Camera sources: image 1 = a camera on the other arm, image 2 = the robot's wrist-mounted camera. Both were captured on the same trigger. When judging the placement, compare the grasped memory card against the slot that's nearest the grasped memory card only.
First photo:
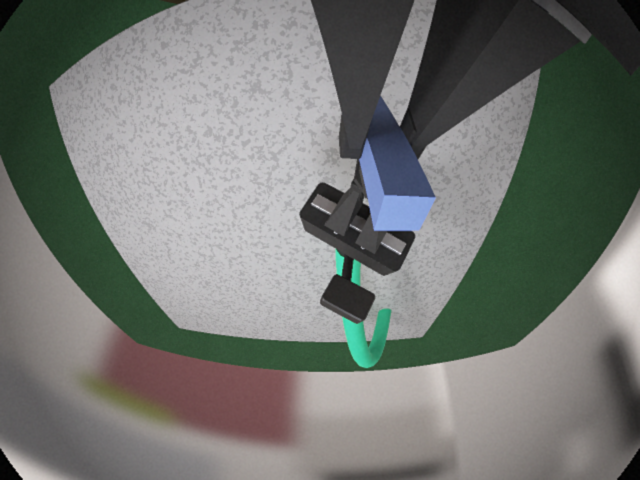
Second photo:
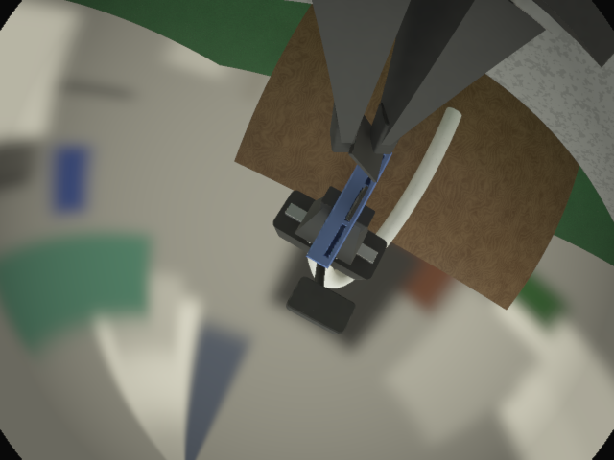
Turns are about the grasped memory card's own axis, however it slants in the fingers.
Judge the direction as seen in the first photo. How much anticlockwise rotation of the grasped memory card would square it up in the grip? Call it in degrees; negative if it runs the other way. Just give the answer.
-24
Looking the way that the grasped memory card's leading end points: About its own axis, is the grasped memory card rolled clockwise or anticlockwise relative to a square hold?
Clockwise
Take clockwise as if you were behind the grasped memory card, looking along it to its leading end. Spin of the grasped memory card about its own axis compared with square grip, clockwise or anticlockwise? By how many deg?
24° clockwise
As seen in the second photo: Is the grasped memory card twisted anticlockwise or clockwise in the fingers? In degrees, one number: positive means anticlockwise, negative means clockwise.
-24
